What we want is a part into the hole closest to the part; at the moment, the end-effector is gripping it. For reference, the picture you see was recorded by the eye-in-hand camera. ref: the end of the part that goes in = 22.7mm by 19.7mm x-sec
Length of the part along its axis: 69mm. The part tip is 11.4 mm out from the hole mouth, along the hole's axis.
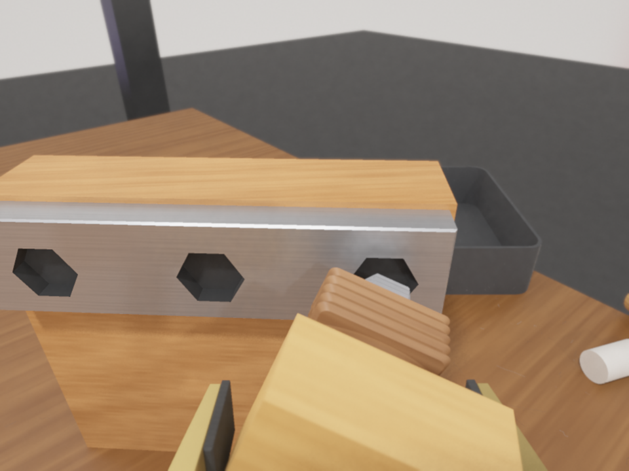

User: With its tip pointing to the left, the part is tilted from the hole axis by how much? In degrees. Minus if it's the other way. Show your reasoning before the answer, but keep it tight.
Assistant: Tip at [380, 299]
50 mm back along its center line: [357, 433]
If it were straight, that would be at [394, 436]
The difference has a component of 36.6 px to the left
At about 4.21 px/mm, that's 36.6 / 4.21 = 8.7 mm
Its tail end leans asin(8.7 / 50) = 10° that way, so its tip points to the right
Answer: -10

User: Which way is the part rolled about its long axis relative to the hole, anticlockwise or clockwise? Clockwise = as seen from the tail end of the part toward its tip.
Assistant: Clockwise

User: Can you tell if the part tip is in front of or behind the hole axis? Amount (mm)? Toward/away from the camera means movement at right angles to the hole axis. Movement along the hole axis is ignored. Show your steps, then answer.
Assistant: Tip at [380, 299], hole at [382, 283]
Gap along the axis ≈ 11.4 mm
Pushed straight in, it lands at [378, 278]
Its miss has a component of 5.0 px toward the viewer
Scale that way ≈ 2.25 px/mm
Offset = 5.0 / 2.25 = 2.2 mm
Answer: In front, 2.2 mm
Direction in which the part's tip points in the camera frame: [0.23, -0.52, 0.82]
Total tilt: 10°
